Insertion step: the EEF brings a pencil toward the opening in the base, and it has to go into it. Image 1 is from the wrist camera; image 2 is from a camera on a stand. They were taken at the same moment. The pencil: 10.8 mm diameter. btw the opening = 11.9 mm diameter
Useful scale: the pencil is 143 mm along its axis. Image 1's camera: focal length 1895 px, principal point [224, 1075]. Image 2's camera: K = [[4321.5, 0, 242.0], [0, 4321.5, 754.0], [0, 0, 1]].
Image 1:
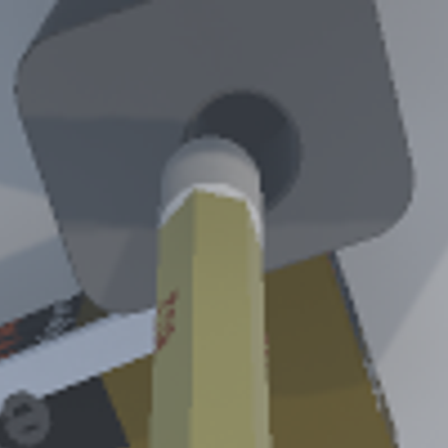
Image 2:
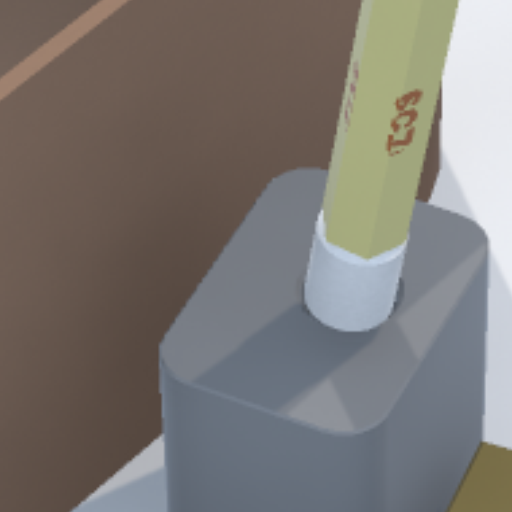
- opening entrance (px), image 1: [241, 154]
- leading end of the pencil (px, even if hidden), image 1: [210, 185]
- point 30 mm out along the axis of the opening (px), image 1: [235, 222]
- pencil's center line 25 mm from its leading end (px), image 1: [210, 285]
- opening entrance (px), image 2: [349, 290]
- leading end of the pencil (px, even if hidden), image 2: [347, 301]
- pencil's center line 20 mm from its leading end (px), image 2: [370, 192]
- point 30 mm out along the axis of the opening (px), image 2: [349, 107]
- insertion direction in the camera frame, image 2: [0.02, 0.61, 0.79]
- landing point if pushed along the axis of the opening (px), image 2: [347, 315]
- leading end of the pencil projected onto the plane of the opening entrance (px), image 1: [211, 180]
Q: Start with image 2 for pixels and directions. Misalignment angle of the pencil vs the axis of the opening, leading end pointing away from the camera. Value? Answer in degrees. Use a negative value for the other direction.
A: 4.8
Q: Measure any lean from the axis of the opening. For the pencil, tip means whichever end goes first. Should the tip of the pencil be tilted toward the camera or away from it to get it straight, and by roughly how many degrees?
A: Toward the camera, 4.8°
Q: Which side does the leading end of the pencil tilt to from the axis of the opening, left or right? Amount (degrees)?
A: left, 7.7°
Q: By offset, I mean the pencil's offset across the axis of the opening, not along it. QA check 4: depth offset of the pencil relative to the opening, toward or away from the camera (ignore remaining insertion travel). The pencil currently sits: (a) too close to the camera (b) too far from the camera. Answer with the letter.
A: a
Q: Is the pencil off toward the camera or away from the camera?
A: toward the camera
